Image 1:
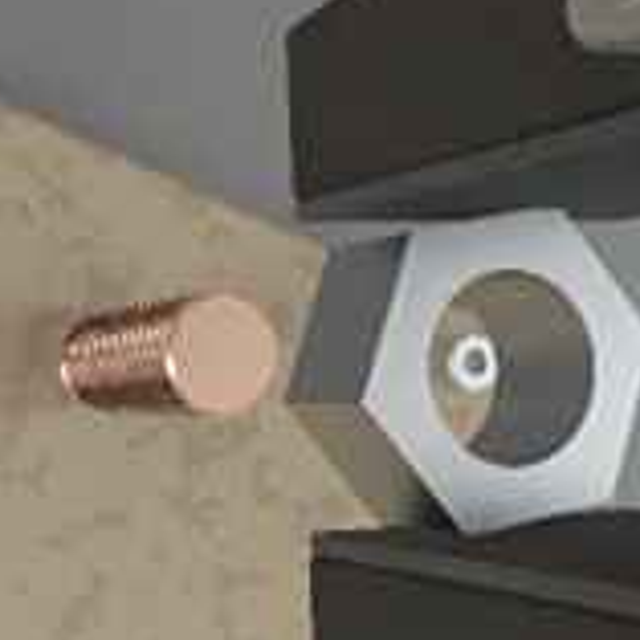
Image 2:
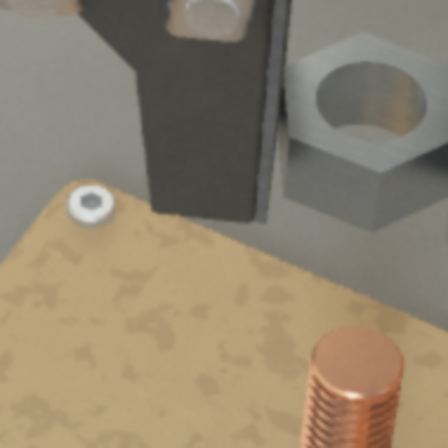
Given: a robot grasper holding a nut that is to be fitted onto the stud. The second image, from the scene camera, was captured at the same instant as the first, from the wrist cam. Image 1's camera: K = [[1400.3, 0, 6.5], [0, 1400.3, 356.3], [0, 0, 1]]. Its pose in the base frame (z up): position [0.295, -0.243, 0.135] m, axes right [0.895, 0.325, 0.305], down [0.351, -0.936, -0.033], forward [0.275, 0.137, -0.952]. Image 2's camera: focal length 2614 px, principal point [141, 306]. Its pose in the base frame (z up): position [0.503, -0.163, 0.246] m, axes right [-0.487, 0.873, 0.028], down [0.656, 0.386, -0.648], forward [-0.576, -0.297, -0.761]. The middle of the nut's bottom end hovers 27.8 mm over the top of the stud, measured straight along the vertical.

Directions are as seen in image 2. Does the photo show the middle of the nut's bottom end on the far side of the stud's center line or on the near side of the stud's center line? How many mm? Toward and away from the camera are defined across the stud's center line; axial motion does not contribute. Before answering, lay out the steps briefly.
Image 2: leading end at [362, 163], stud at [357, 360]
Image 1: leading end at [419, 372], stud at [224, 352]
Let g be the gap along the axis, d the offset away from image 2's camera, and s the offset to the right in image 2
s ≈ -2.2 mm
In image 2 it looks 18.8 mm out along the axis: 0.64 g + 0.77 d = 18.8
In image 1 it looks 11.1 mm out along the axis: 0.45 g - 0.89 d + 0.07 s = 11.1
Solving: g = 27.7 mm, d = 1.4 mm
=> 1.4 mm to the far side
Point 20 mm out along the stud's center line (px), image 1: [365, 341]
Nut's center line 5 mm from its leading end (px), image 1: [472, 369]
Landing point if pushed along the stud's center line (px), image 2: [338, 347]
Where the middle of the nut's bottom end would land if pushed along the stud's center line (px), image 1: [208, 380]
